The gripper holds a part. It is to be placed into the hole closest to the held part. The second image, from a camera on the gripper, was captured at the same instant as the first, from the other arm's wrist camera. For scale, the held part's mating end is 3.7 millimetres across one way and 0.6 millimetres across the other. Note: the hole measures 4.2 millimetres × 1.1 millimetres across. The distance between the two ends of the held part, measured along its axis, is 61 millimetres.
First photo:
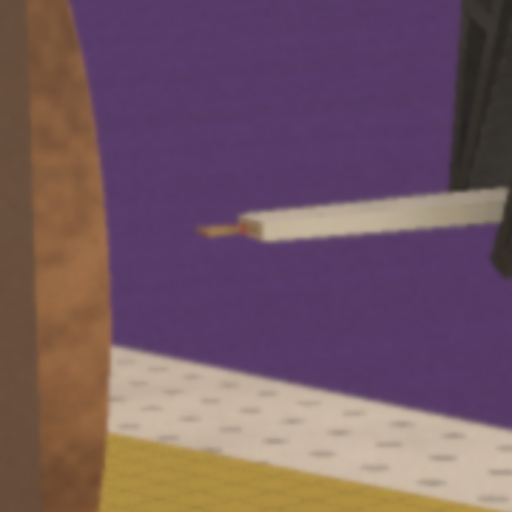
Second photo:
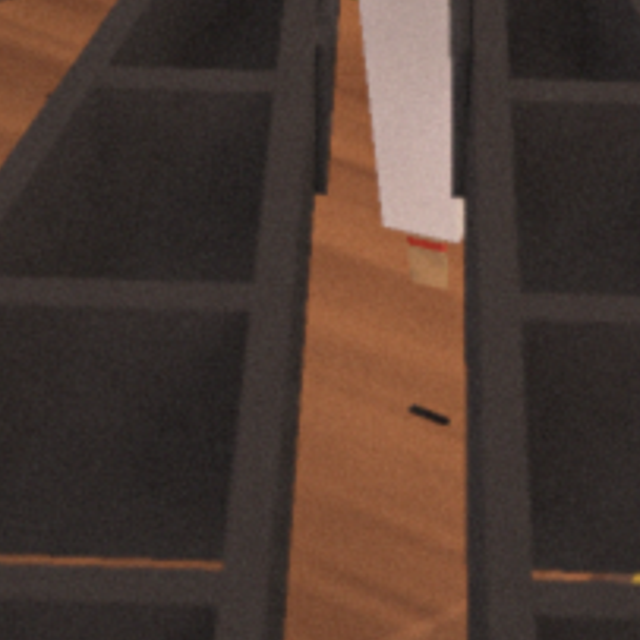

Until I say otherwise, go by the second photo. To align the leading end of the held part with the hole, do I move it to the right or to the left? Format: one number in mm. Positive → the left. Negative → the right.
-0.5

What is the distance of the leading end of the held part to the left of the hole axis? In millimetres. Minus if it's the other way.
0.5

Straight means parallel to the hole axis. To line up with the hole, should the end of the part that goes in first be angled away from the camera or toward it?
away

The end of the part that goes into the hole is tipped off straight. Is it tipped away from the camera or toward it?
toward

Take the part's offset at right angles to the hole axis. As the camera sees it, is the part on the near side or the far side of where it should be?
the near side

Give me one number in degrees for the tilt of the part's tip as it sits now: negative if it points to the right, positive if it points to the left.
-5°

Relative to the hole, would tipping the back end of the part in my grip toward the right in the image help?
Yes
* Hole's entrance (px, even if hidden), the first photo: (68, 251)
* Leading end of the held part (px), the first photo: (202, 232)
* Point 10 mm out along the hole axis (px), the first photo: (148, 245)
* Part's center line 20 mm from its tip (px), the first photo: (354, 218)
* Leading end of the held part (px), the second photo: (429, 283)
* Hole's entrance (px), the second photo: (429, 415)
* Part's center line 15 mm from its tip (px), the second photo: (419, 145)
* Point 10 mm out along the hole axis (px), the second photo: (432, 333)
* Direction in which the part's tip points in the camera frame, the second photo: [0.06, 0.89, 0.45]
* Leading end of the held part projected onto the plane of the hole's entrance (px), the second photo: (423, 422)
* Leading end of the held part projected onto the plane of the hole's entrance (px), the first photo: (68, 242)
